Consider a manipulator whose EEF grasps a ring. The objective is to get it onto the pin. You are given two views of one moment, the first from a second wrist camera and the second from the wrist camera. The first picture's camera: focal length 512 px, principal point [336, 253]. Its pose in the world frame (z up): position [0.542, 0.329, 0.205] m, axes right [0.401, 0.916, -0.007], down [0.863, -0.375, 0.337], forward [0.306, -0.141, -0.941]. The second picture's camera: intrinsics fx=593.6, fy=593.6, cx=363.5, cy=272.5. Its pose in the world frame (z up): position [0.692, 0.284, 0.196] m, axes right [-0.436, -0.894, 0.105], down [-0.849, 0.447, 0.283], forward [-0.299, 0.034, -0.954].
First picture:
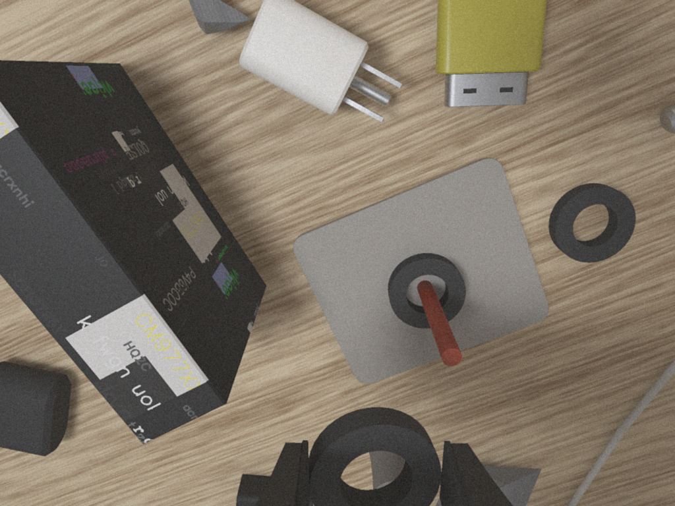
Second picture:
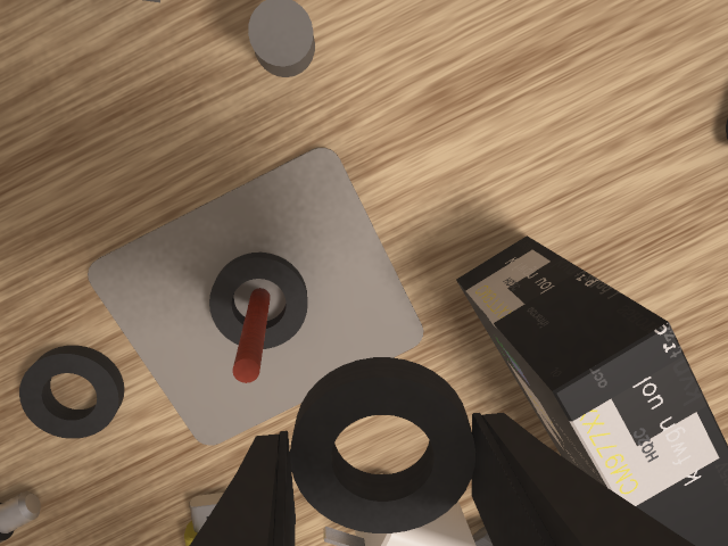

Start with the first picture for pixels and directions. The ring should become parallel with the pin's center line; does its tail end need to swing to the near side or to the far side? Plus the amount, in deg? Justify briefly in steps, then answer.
If it were straight, the ring would be seen about 42° from end-on
It's seen about 41° from end-on
Its tail end leans 42 - 41 = 1° to the near side, so its leading end points to the far side
Final answer: 1° to the far side

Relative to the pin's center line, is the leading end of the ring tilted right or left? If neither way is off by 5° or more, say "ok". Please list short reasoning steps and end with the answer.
Leading end at [371, 461]
10 mm back along its center line: [378, 489]
If it were straight, that would be at [373, 491]
The difference has a component of 5.1 px right
At about 4.18 px/mm, that's 5.1 / 4.18 = 1.2 mm
Its tail end leans asin(1.2 / 10) = 7° that way, so its leading end points left
Final answer: left

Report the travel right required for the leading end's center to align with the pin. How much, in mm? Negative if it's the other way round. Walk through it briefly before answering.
Leading end at [371, 461], pin at [451, 357]
Gap along the axis ≈ 42.5 mm
Pushed straight on, it lands at [363, 369]
Its miss has a component of 88.5 px left
Scale that way ≈ 3.02 px/mm
Offset = 88.5 / 3.02 = 29.3 mm
Final answer: 29.3
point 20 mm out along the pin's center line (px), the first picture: [465, 393]
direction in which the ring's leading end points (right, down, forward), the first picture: [-0.11, -0.30, 0.95]
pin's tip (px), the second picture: [246, 370]
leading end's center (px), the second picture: [381, 434]
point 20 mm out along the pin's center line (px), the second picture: [238, 410]
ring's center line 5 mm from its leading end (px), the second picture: [382, 450]
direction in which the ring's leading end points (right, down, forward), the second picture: [0.01, -0.33, 0.94]
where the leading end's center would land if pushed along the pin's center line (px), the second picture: [359, 344]
